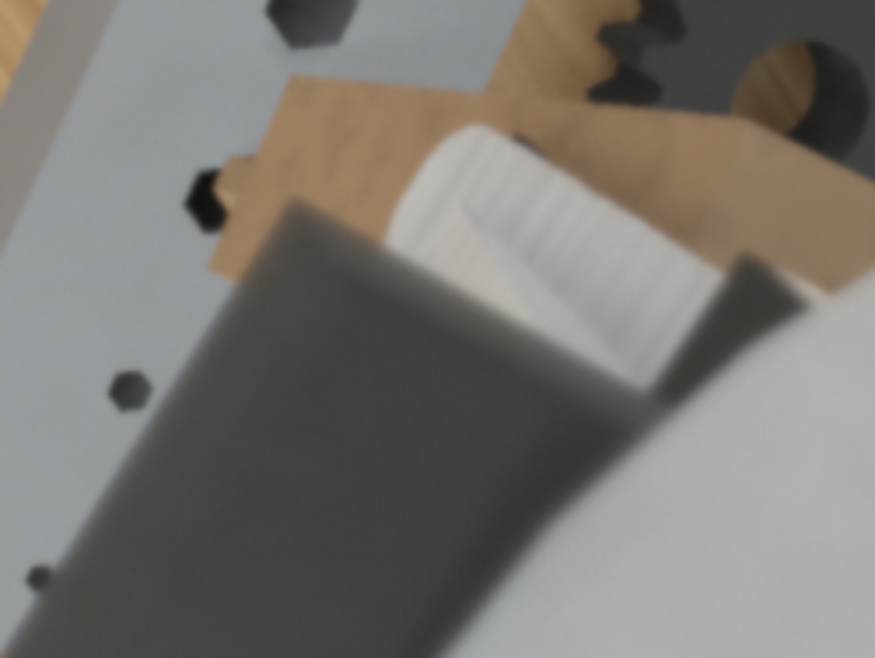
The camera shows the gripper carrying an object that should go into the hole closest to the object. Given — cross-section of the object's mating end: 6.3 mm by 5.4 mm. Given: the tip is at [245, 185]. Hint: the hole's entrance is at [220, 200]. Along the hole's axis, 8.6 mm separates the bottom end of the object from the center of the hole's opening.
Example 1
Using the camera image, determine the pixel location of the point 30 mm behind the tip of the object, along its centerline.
[382, 219]
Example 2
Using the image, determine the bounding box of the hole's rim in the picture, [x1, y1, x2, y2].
[187, 169, 252, 231]
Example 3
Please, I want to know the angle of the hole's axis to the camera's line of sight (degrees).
22°
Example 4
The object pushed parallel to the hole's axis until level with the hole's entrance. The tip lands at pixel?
[223, 158]
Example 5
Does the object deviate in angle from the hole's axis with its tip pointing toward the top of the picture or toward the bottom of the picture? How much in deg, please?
down, 12°
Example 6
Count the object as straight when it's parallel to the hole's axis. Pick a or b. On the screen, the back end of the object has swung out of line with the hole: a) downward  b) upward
b
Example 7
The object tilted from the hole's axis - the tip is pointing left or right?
left
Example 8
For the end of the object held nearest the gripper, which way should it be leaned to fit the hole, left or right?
left
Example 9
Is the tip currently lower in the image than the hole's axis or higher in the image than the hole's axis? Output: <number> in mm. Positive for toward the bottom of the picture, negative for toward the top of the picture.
-4
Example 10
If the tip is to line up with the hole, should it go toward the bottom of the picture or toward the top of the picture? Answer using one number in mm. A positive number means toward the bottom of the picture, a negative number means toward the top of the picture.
4
